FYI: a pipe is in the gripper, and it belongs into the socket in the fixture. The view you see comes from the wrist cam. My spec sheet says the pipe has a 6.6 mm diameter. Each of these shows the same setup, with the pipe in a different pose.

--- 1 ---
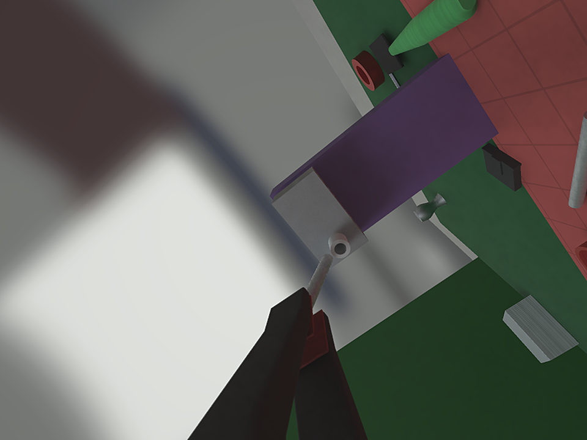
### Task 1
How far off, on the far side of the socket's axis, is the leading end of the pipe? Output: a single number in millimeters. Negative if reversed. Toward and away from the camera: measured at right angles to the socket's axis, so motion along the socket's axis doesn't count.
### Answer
3.1
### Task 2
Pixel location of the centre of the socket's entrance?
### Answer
[340, 248]
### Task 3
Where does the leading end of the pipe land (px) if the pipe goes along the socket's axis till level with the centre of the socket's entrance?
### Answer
[327, 257]
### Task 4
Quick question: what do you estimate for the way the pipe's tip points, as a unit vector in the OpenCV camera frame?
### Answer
[0.28, -0.29, 0.92]

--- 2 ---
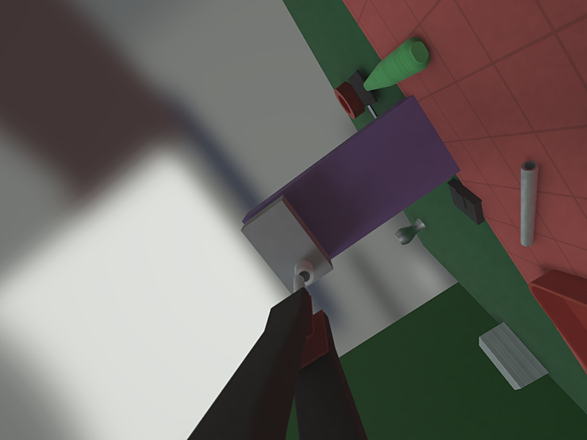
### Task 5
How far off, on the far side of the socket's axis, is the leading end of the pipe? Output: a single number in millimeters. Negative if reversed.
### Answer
1.0
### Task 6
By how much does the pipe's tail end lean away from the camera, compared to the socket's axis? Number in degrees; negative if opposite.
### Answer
-9.0
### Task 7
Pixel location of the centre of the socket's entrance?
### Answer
[304, 276]
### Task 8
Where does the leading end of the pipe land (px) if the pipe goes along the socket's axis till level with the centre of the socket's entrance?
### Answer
[298, 278]
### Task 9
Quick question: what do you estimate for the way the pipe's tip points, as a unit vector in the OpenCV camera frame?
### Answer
[-0.01, -0.06, 1.00]

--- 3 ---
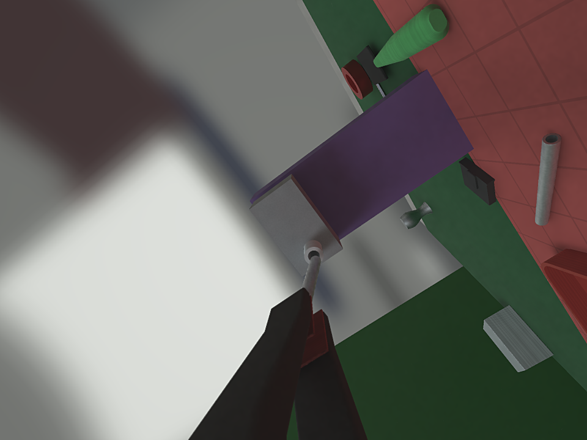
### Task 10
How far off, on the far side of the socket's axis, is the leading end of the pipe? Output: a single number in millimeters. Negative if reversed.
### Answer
1.8
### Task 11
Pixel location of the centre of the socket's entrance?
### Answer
[313, 256]
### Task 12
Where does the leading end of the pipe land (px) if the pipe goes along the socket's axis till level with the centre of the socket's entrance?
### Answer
[315, 258]
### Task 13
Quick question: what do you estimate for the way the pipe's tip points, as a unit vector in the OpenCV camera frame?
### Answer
[0.17, -0.26, 0.95]

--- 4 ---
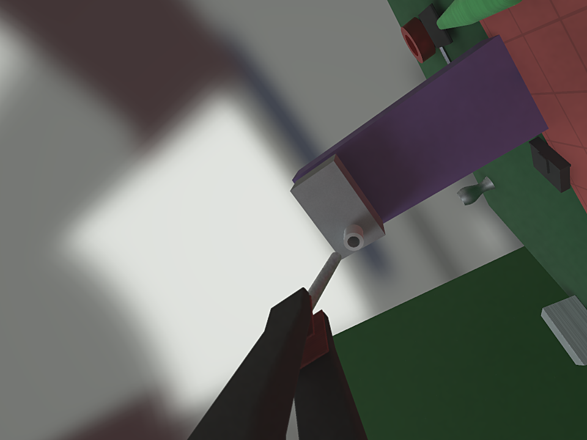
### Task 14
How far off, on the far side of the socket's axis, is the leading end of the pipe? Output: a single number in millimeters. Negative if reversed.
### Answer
7.0
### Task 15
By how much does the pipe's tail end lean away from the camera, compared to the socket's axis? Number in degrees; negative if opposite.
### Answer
-2.1
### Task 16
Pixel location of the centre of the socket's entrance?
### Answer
[353, 241]
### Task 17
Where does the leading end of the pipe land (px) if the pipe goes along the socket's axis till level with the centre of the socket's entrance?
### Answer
[336, 251]
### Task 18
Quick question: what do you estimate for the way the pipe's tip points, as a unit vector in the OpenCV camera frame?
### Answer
[0.36, -0.31, 0.88]

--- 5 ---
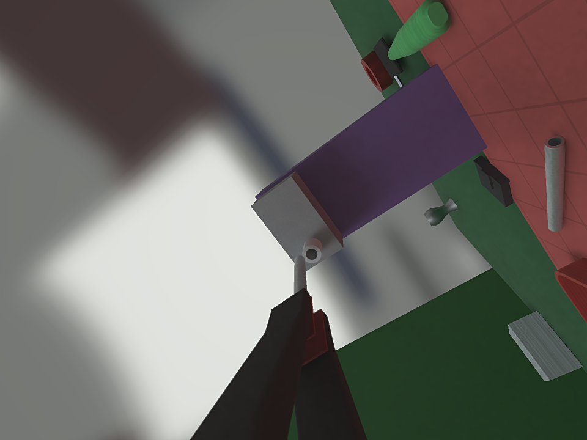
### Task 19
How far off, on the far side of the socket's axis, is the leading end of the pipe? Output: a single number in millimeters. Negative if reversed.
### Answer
3.6
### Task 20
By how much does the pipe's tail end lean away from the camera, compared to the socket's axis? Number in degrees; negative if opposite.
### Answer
-2.9
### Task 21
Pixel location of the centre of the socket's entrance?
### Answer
[311, 254]
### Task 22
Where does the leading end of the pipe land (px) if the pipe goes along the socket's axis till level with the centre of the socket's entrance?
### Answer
[300, 257]
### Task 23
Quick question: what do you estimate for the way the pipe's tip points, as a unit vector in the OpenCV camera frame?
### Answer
[0.01, -0.26, 0.97]
